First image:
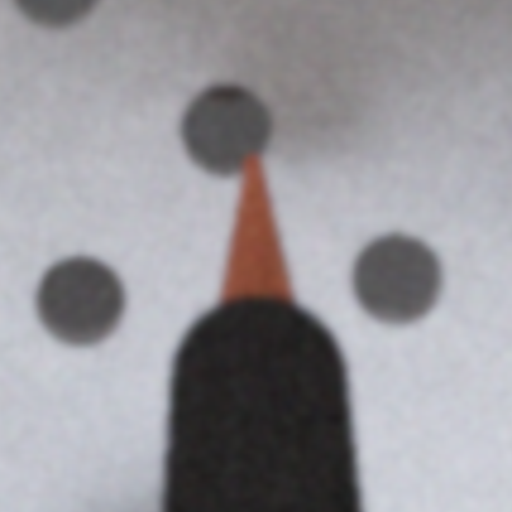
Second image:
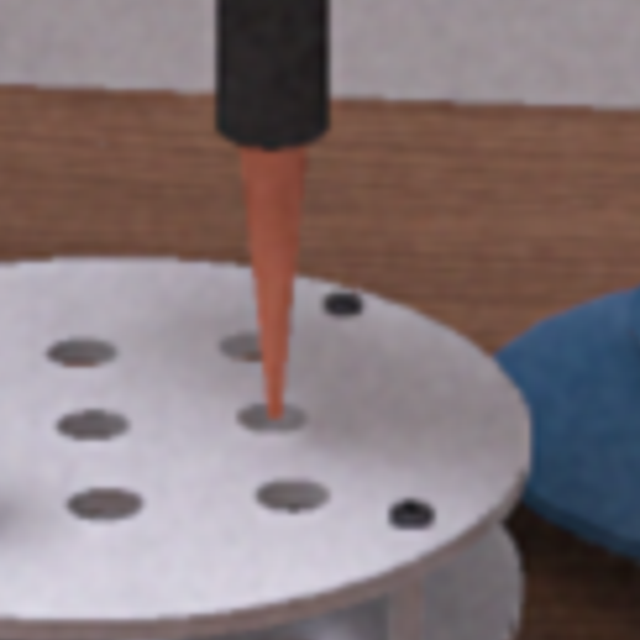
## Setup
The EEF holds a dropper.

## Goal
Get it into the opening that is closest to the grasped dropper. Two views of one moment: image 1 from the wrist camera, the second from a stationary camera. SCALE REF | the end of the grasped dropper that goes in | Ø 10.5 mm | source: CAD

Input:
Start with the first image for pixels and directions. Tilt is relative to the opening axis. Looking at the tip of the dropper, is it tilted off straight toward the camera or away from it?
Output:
Toward

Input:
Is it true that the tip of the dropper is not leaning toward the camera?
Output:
No

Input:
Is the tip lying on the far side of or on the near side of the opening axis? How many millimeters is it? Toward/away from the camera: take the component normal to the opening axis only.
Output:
Far side, 3.0 mm

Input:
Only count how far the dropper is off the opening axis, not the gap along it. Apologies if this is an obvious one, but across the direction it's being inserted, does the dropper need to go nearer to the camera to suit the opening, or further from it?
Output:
nearer

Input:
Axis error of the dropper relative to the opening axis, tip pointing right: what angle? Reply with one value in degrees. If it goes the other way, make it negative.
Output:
0

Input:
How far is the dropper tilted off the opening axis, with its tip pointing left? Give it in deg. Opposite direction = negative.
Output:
0
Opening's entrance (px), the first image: (226, 130)
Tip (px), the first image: (253, 162)
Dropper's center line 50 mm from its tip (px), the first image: (259, 397)
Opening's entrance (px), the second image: (272, 418)
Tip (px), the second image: (275, 416)
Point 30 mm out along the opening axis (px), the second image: (278, 234)
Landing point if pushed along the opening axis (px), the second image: (274, 430)
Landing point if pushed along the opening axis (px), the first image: (253, 155)

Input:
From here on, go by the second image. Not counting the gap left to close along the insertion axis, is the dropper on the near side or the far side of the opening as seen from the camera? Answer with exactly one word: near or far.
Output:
near
